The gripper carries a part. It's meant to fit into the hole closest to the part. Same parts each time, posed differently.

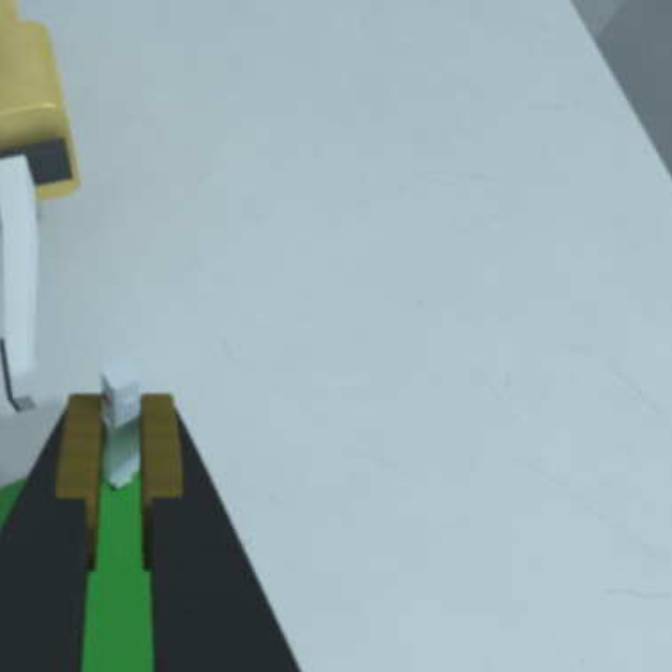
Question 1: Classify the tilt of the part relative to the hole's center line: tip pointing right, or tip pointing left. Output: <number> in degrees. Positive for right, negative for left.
0

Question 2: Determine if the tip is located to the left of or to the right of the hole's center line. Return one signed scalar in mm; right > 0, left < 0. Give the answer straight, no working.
1.1

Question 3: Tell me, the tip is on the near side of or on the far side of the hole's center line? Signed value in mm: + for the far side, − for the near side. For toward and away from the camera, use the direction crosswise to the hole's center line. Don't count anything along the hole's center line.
-1.0

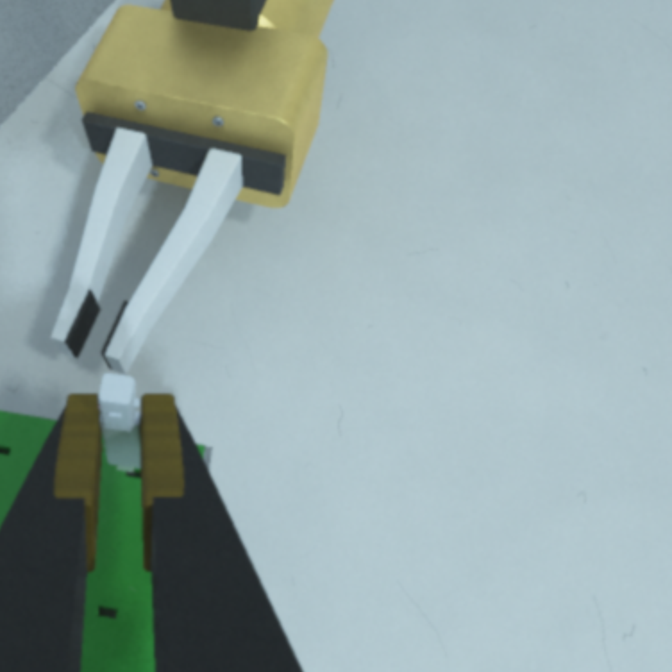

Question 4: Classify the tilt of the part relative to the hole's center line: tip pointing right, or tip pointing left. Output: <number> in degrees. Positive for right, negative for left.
1

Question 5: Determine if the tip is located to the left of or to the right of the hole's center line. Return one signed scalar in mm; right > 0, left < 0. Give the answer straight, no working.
-2.8

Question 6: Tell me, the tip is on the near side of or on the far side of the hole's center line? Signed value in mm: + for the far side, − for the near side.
-2.5

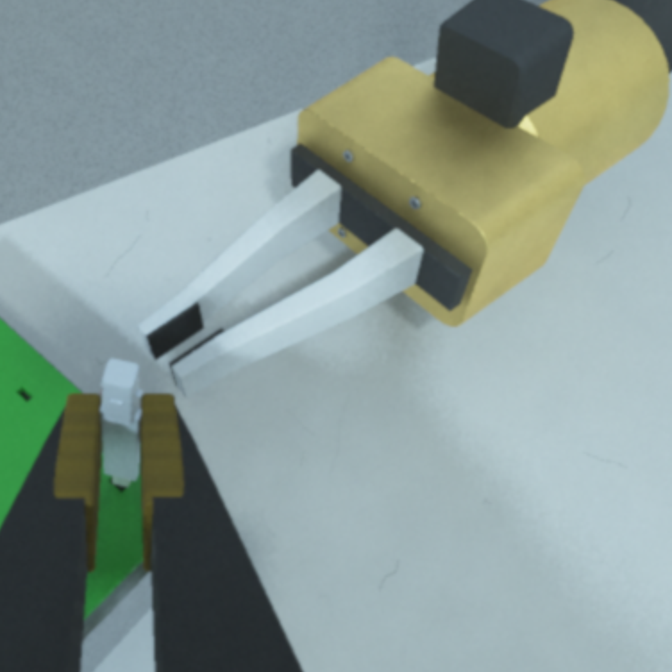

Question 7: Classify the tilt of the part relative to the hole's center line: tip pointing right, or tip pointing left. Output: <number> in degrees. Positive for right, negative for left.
0

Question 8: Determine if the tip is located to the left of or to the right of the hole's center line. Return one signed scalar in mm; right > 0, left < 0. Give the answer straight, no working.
1.0

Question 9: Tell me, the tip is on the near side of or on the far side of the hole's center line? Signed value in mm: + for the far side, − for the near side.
-0.6

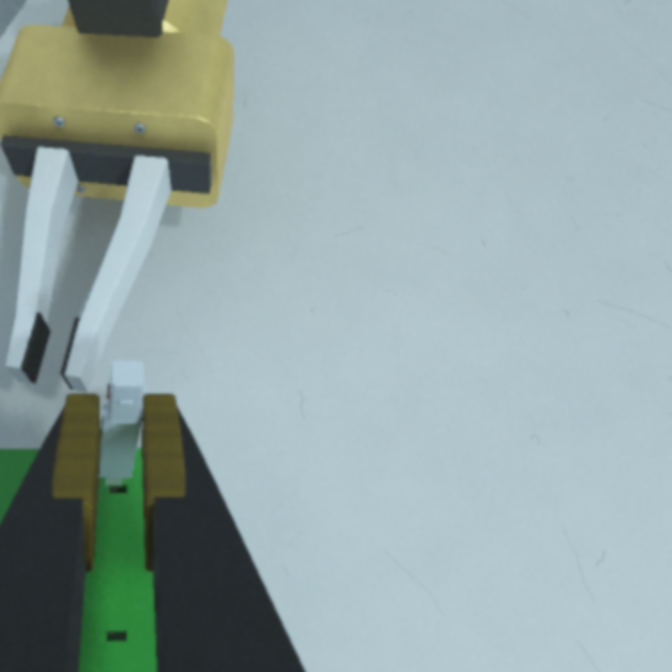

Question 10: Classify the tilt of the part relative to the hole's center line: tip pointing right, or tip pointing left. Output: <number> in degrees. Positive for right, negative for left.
-4

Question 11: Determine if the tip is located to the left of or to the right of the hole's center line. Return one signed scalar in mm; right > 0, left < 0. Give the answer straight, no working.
-1.4

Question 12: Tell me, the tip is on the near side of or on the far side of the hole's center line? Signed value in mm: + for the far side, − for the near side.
-1.3

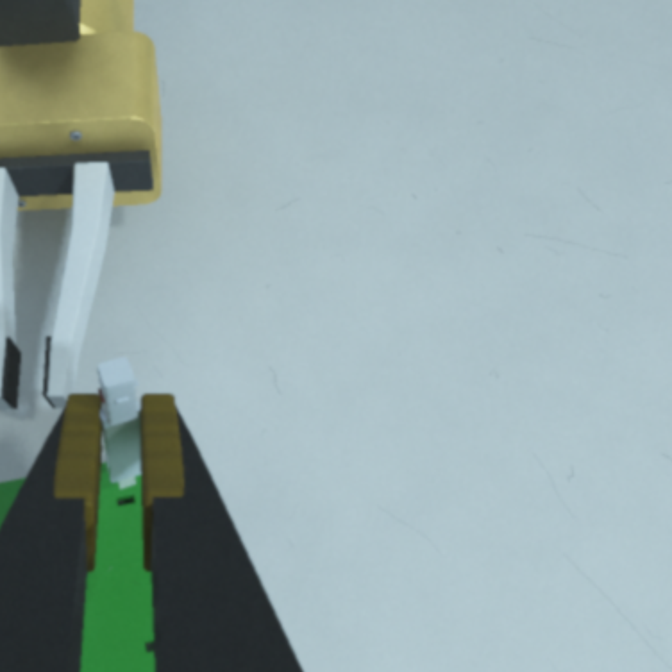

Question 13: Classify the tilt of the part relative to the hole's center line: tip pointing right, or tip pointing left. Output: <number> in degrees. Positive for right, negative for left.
1

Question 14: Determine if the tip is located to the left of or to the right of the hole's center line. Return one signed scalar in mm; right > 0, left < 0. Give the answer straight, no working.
0.6

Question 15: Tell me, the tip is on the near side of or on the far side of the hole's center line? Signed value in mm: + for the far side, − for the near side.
1.3

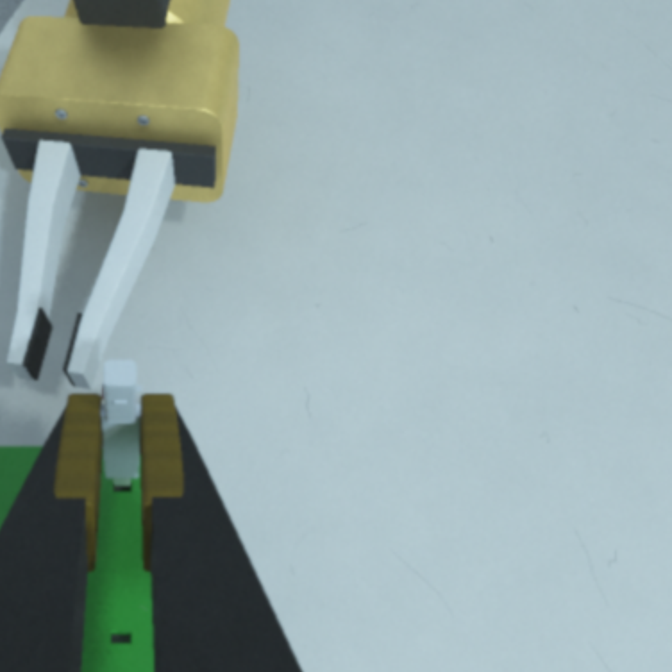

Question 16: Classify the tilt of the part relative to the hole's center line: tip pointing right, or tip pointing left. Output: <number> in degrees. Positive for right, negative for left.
0

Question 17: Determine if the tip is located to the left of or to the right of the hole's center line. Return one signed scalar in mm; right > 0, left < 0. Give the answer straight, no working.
0.0

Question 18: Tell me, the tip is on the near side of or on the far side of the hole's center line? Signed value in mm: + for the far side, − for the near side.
0.0

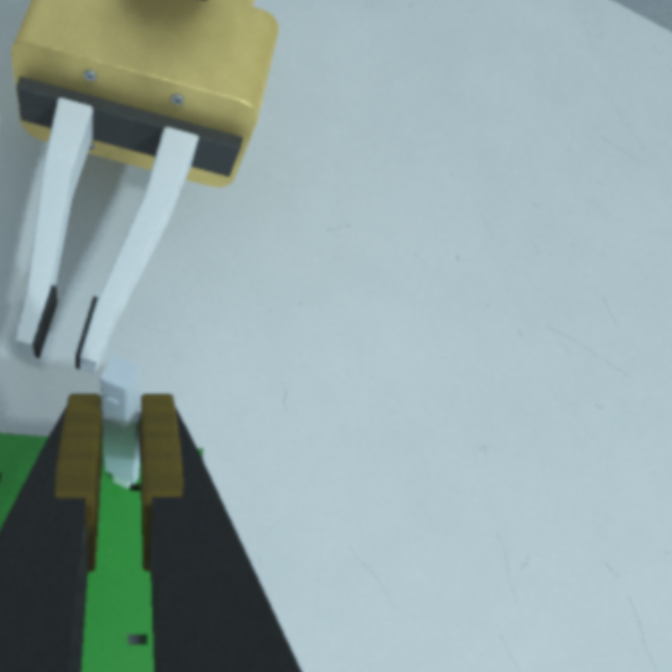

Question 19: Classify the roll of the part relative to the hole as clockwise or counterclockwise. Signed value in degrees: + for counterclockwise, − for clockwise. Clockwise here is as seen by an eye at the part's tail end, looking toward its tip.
-27

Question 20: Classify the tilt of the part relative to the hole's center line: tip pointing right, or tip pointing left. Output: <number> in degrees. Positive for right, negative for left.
12

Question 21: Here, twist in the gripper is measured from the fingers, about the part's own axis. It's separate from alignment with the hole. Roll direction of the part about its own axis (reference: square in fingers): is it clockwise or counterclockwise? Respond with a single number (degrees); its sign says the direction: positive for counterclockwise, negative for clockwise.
-27

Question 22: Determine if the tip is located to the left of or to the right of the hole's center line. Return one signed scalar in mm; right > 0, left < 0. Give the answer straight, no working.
-5.9

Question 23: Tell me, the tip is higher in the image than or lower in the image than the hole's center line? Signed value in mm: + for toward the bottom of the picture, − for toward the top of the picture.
-0.1

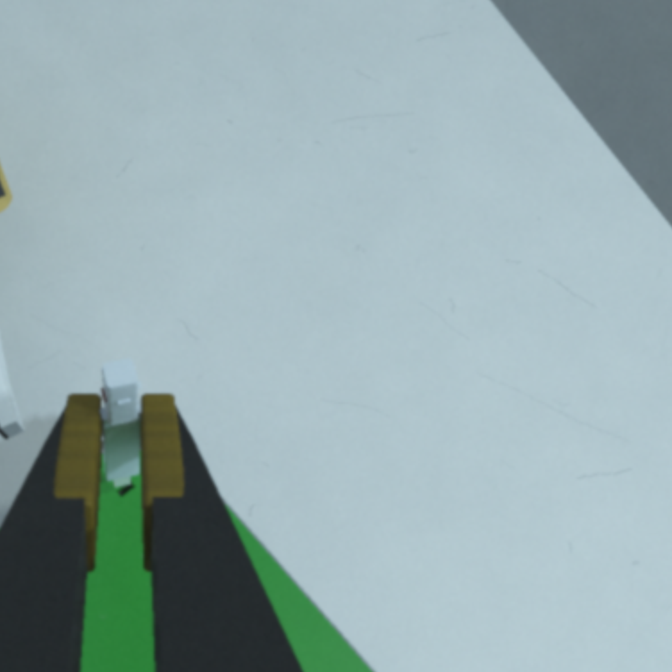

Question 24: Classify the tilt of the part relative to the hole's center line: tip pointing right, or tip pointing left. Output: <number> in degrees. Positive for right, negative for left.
-2

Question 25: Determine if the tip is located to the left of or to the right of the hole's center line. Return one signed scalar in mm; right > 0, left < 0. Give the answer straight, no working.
-0.8

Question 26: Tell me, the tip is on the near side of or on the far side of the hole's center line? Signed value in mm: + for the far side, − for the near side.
-0.9
